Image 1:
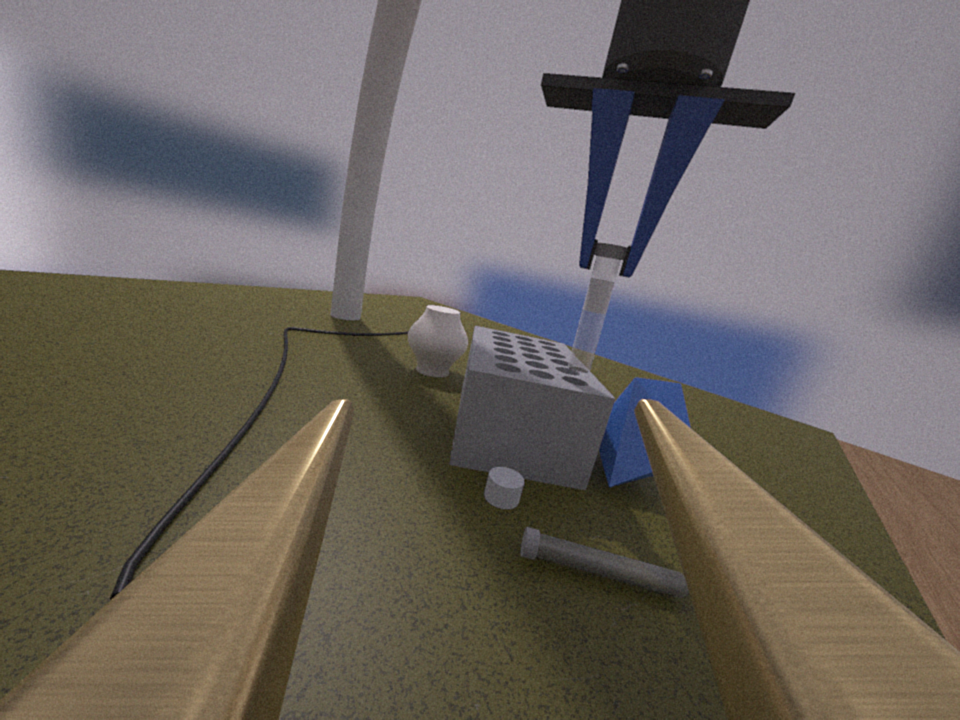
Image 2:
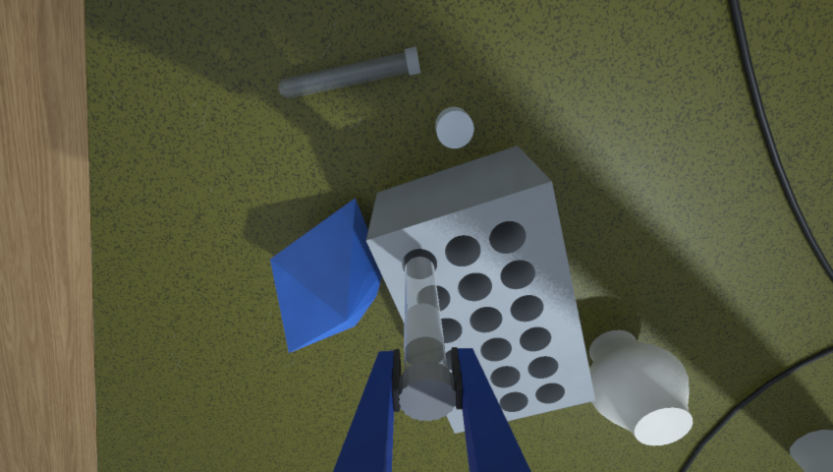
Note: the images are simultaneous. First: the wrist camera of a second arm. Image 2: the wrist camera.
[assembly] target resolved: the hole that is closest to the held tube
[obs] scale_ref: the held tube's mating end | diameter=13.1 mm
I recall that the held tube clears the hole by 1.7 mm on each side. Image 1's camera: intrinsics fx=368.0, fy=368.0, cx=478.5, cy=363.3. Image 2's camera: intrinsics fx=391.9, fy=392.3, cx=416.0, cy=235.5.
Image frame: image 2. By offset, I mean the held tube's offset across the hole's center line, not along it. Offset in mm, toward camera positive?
3 mm
